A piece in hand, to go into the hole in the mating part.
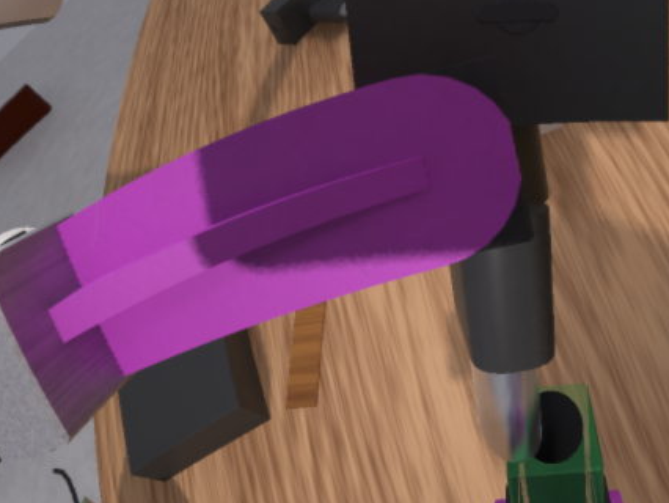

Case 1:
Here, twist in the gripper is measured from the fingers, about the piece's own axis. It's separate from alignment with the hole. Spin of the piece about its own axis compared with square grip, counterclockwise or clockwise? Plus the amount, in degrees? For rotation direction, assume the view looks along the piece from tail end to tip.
counterclockwise, 12.6°
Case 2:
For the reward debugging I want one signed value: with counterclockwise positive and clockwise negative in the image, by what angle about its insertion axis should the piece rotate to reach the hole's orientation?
-12.6°
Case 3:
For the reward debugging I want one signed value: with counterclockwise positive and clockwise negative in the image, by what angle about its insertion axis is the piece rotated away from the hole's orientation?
12.6°
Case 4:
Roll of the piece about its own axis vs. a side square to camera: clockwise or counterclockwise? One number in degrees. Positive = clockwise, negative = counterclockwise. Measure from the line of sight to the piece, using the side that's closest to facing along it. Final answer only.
-8.5
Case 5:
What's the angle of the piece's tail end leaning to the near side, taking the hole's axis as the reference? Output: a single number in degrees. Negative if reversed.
2.3
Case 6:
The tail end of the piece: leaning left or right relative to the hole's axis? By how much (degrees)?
right, 1.8°
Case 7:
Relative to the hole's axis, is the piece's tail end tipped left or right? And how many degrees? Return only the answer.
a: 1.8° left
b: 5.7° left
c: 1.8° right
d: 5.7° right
c
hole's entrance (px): (551, 423)
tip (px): (509, 425)
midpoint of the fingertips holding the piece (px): (518, 131)
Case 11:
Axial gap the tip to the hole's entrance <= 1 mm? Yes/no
yes
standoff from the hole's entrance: 0.0007 m
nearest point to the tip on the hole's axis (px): (550, 420)
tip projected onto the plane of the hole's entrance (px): (509, 428)
